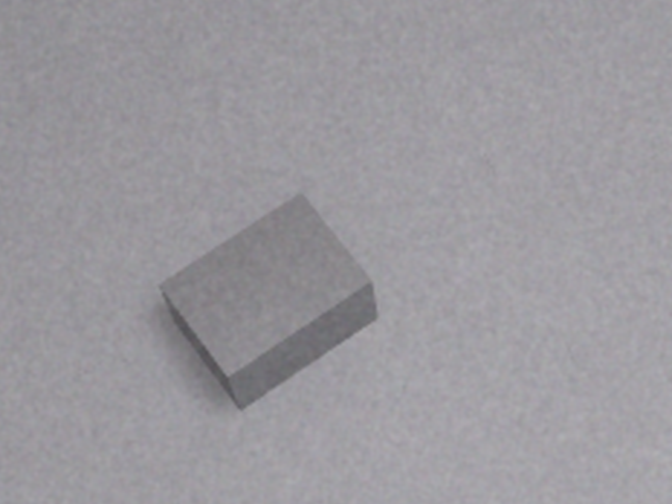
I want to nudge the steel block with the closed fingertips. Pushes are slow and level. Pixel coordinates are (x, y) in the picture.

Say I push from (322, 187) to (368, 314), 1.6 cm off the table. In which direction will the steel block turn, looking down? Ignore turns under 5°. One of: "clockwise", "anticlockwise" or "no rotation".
clockwise

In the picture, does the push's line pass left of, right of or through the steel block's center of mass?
Right of it
